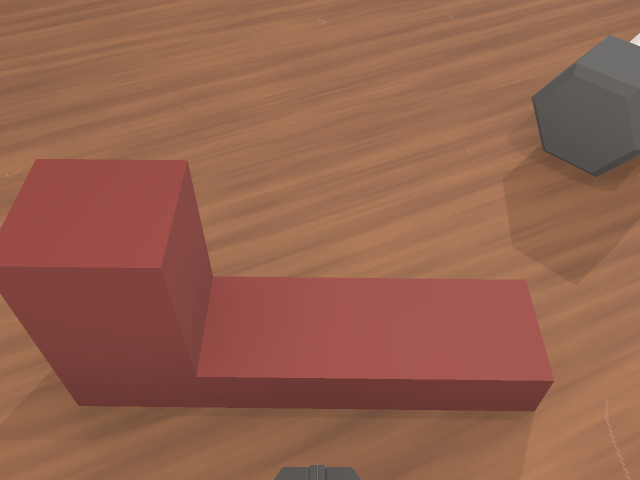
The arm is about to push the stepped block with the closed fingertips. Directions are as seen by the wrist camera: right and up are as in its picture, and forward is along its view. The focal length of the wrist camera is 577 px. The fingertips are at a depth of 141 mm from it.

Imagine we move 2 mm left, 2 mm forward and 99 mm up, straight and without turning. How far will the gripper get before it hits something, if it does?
All the way

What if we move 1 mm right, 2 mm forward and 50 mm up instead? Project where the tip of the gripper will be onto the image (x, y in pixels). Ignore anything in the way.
(321, 276)

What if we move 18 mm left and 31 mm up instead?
(241, 352)

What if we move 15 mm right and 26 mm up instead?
(379, 373)

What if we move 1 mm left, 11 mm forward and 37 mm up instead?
(315, 322)
